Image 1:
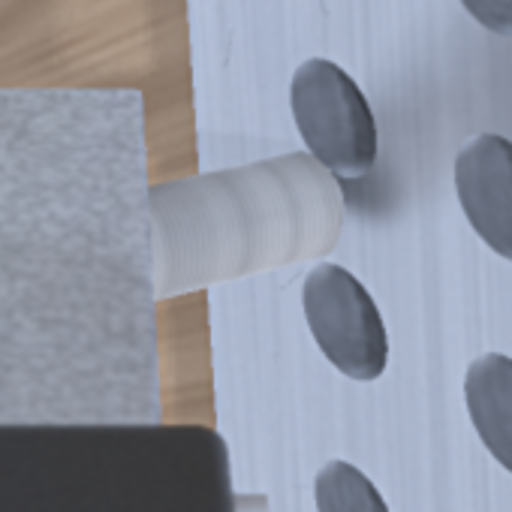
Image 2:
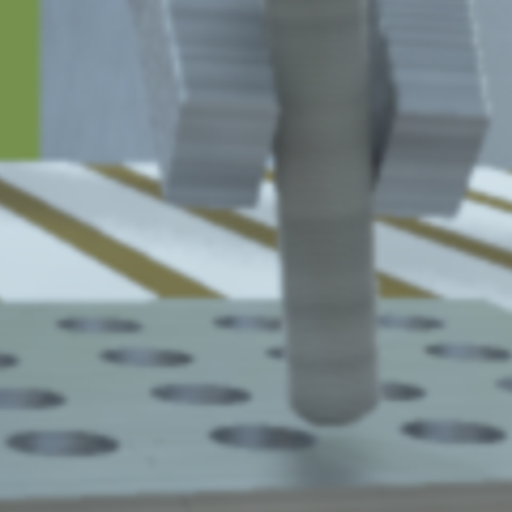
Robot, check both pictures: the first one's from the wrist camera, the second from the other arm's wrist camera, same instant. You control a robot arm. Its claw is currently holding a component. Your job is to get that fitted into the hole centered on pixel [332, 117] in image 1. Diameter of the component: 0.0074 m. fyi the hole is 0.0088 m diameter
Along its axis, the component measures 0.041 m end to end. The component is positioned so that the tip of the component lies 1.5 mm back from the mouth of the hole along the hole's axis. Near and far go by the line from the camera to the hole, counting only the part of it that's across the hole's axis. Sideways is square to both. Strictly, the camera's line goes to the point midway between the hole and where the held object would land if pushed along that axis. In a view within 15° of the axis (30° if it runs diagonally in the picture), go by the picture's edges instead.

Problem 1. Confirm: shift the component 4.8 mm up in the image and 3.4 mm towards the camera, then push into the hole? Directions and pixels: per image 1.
Not yet. Swing the component's rear end 9.8° down in the image, pivoting on its tip. Then make that move, and guide it straight in.
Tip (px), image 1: (322, 200)
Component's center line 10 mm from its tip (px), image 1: (210, 228)
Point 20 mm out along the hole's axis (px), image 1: (117, 221)
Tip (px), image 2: (334, 416)
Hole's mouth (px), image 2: (263, 437)
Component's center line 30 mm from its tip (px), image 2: (314, 13)
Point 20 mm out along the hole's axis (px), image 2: (277, 170)
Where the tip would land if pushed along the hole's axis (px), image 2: (333, 435)
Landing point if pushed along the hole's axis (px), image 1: (337, 192)
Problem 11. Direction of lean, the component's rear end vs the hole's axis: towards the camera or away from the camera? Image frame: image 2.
Towards
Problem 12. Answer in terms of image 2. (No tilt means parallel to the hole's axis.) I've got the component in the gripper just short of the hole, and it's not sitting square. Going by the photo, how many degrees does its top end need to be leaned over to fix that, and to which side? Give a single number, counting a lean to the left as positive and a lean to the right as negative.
-6.3°
